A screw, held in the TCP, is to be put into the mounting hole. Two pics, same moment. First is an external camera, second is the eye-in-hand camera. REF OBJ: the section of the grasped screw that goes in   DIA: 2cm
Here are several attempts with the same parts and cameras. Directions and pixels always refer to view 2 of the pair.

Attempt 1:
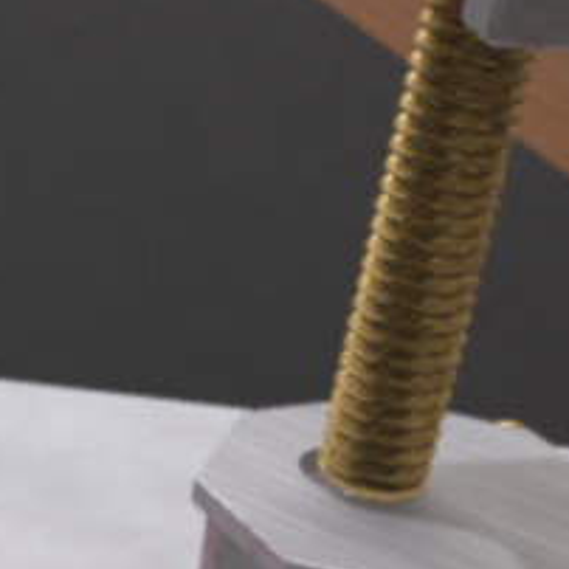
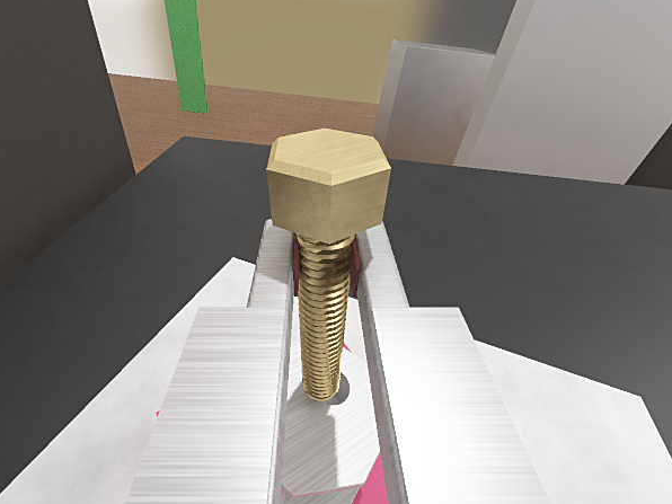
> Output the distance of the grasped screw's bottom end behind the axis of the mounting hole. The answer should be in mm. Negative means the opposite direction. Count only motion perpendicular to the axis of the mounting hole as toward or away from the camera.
-2
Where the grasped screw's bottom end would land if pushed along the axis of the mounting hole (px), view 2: (320, 385)
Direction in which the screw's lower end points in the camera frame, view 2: [0.00, 0.78, 0.63]

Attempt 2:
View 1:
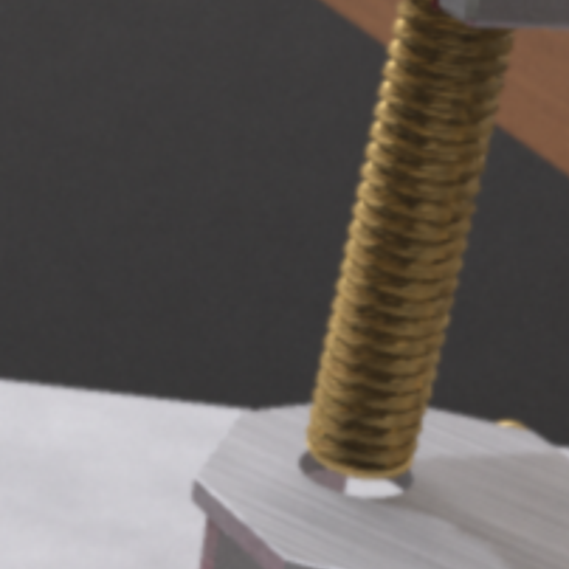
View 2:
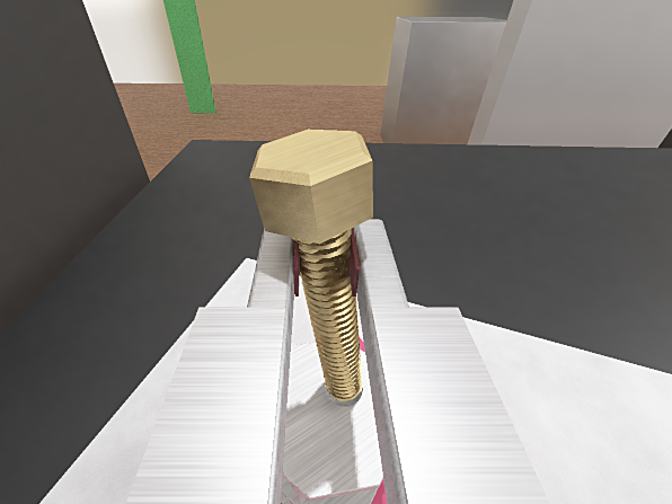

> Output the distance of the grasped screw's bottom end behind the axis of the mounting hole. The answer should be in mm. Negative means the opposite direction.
0
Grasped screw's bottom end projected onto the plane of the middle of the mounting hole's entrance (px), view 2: (343, 386)
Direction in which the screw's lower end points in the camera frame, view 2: [0.14, 0.77, 0.62]
